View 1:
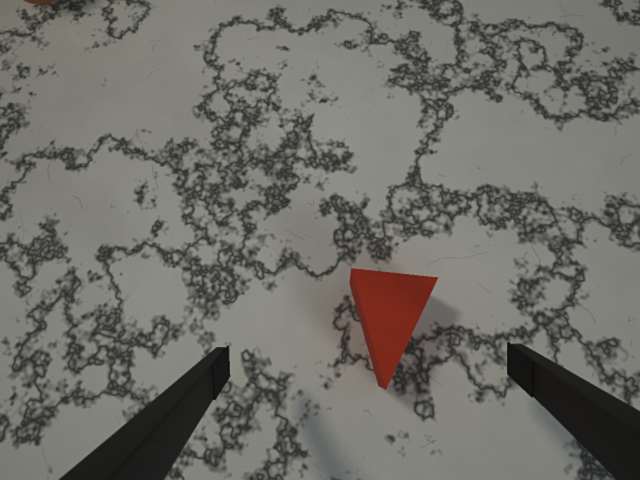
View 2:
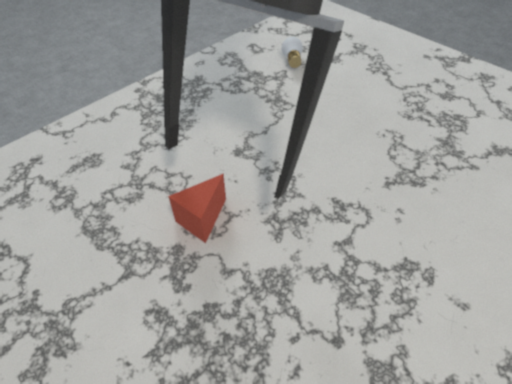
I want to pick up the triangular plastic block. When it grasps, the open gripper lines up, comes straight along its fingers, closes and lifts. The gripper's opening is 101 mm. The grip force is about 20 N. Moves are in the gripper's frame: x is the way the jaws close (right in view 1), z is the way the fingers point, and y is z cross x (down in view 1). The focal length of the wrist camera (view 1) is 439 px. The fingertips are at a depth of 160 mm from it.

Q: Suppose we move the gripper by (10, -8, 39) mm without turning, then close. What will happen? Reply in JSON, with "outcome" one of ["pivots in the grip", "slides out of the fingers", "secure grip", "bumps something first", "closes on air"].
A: {"outcome": "secure grip"}

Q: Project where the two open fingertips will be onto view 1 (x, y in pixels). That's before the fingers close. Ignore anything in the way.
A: (270, 314) and (494, 311)

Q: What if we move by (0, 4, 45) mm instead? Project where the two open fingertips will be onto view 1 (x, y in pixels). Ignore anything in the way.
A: (253, 337) and (469, 335)

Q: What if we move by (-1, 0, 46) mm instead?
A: (250, 327) and (465, 324)

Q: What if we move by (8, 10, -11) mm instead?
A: (246, 399) and (543, 397)
